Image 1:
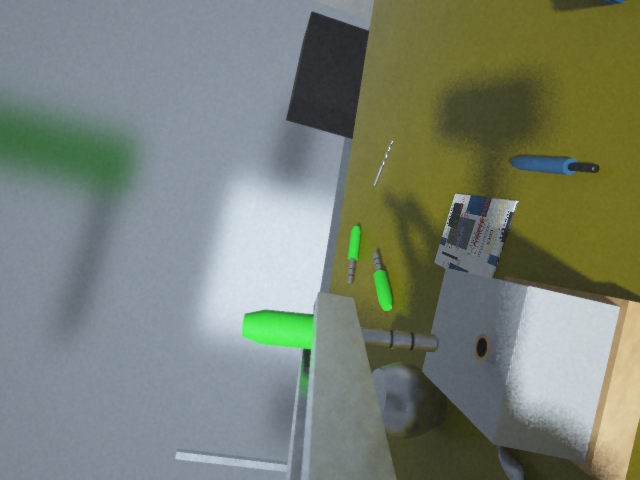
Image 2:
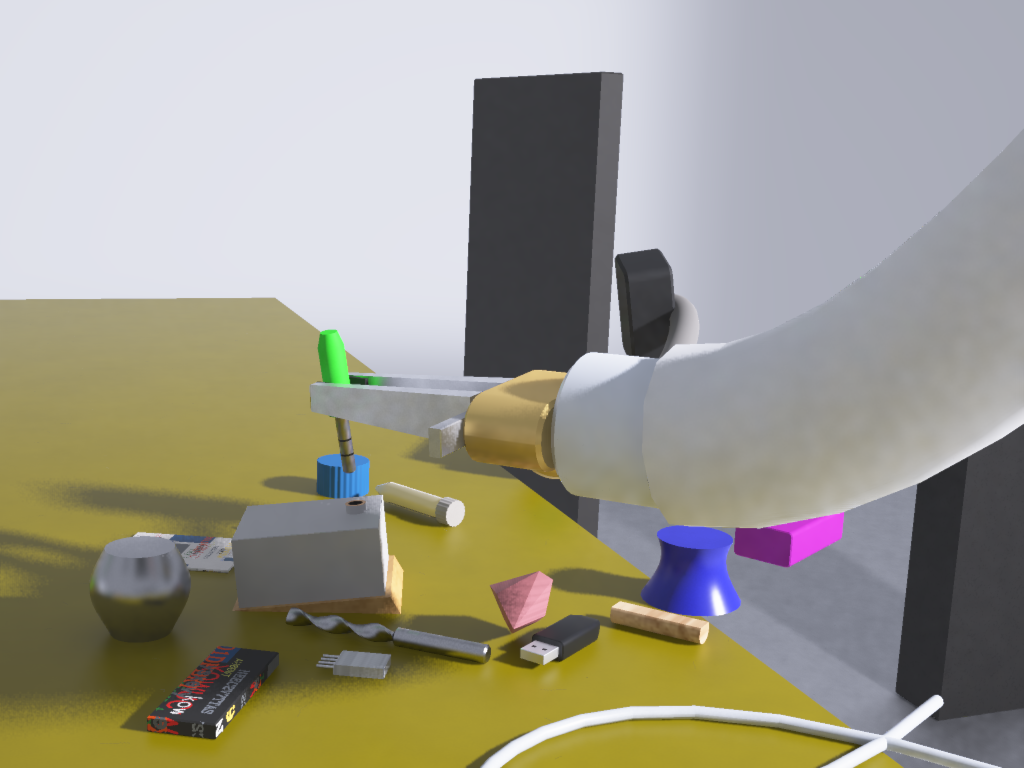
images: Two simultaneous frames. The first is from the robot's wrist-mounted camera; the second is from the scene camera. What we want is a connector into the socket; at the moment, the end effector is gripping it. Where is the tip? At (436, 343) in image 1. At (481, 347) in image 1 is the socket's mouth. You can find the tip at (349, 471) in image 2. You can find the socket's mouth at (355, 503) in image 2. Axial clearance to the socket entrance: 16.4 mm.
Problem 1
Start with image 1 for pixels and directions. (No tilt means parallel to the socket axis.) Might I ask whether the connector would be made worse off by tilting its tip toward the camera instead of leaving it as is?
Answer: Yes
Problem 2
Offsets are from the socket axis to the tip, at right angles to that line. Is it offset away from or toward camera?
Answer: Away
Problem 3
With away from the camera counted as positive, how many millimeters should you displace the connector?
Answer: -1.4 mm
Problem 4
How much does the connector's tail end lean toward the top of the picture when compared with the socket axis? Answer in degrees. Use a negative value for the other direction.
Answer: -6
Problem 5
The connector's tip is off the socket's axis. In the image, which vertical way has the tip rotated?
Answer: Up
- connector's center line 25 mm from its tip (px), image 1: (368, 336)
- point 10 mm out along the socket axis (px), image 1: (455, 341)
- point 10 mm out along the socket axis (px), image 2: (353, 483)
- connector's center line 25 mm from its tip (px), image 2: (342, 422)
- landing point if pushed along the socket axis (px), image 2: (353, 504)
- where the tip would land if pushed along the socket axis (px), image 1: (479, 352)
